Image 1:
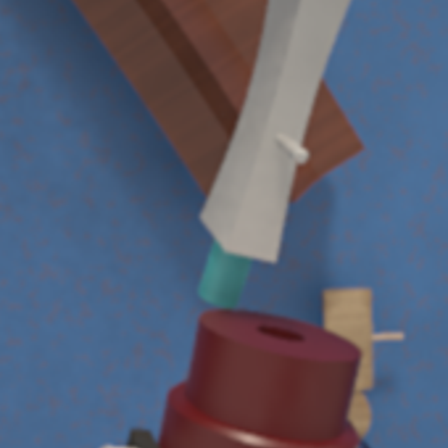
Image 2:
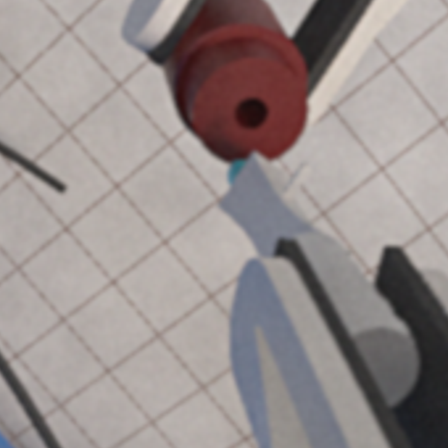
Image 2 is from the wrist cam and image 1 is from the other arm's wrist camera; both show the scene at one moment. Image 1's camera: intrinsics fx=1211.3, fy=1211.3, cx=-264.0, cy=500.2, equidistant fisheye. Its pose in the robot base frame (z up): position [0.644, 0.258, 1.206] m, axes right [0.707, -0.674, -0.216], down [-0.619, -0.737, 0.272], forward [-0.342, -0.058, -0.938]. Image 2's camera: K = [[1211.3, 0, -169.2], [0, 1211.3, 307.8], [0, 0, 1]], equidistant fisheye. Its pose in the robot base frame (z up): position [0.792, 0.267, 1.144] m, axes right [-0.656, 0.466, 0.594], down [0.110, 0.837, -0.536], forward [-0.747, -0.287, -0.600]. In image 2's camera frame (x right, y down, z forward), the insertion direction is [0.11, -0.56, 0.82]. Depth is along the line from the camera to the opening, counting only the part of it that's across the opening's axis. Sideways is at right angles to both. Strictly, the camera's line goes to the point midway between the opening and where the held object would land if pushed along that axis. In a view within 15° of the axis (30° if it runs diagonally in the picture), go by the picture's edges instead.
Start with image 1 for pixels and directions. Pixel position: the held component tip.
(217, 298)
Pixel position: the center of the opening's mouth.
(280, 333)
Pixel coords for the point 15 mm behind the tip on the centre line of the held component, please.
(266, 142)
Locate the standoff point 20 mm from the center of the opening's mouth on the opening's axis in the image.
(321, 100)
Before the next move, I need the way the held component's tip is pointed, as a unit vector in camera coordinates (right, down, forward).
[-0.13, 0.82, 0.56]
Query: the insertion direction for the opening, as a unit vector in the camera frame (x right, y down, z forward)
[-0.06, 0.91, 0.41]
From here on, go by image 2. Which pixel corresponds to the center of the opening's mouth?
(251, 113)
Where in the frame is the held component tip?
(240, 174)
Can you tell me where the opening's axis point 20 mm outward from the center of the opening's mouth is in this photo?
(285, 193)
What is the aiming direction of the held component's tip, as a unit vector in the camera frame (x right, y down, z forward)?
[0.10, -0.40, 0.91]
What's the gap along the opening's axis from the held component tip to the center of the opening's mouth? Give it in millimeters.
0.7 mm
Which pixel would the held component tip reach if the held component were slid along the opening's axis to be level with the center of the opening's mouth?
(239, 171)
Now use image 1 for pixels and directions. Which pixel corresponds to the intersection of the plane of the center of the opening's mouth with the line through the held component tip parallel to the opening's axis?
(216, 306)
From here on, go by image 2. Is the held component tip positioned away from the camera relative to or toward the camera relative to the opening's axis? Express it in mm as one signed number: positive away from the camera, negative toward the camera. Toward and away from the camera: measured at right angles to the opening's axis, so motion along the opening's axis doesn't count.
6.9
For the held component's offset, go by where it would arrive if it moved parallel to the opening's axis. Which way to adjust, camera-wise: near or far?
Near.
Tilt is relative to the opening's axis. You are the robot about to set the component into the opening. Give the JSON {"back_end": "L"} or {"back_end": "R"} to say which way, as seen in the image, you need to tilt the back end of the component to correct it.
{"back_end": "L"}
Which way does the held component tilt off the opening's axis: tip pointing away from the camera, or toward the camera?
Away
